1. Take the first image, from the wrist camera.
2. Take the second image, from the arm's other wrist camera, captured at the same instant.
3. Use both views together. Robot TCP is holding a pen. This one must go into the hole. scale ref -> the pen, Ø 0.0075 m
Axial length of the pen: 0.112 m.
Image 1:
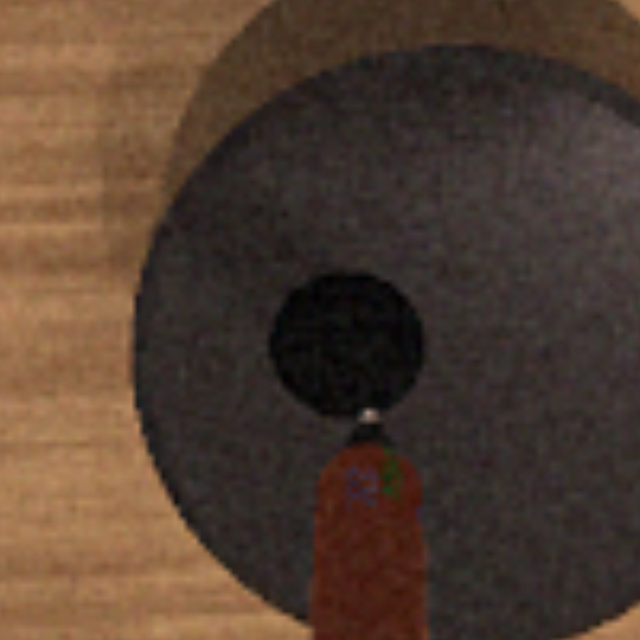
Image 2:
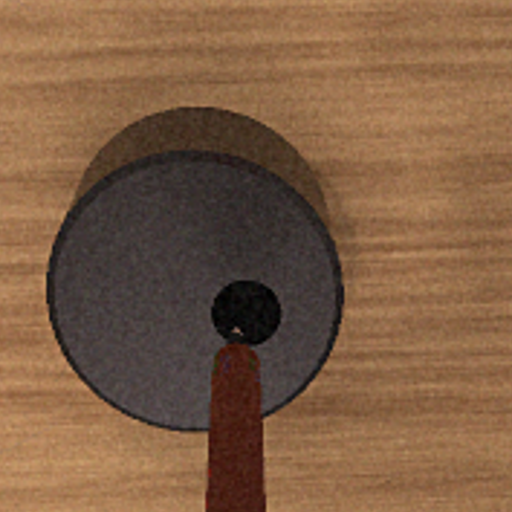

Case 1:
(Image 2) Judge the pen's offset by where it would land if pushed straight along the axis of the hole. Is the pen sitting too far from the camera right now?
No
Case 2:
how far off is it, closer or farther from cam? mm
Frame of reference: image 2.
closer, 1.3 mm
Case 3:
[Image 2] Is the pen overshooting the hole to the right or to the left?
left
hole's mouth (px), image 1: [347, 346]
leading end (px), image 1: [369, 413]
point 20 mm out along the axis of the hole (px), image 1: [345, 434]
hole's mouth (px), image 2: [246, 313]
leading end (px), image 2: [236, 329]
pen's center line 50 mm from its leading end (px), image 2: [235, 455]
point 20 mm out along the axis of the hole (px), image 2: [247, 354]
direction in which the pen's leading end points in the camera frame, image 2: [-0.08, -0.43, 0.90]
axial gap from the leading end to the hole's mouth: 12.0 mm
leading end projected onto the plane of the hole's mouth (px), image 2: [236, 306]
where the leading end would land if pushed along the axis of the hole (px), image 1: [369, 361]
